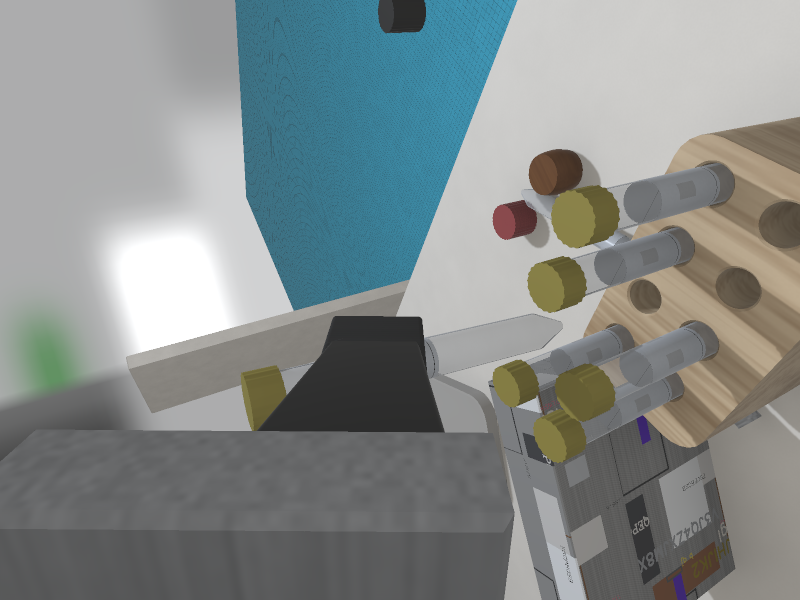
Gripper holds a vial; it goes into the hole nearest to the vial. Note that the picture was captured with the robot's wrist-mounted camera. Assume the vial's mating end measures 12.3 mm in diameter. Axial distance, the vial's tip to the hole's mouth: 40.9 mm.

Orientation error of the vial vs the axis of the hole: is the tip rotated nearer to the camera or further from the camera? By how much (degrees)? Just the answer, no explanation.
further, 2°
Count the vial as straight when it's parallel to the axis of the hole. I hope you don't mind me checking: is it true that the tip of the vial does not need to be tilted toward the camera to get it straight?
No
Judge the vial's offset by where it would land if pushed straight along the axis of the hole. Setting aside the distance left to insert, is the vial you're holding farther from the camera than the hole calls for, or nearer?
Farther
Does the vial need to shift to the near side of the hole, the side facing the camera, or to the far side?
near
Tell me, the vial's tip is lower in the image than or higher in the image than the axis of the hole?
higher
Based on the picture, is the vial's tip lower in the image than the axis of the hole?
no
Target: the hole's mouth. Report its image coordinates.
(643, 297)
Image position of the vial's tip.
(559, 325)
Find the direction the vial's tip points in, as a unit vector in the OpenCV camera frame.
[0.89, -0.16, 0.42]
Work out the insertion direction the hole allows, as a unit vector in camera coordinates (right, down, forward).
[0.88, -0.25, 0.41]
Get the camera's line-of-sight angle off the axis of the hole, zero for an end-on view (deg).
41°
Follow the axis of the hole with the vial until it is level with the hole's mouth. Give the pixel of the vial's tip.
(639, 295)
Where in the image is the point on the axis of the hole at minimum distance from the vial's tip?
(563, 327)
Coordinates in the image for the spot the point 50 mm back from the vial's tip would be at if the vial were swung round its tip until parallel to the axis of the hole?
(438, 370)
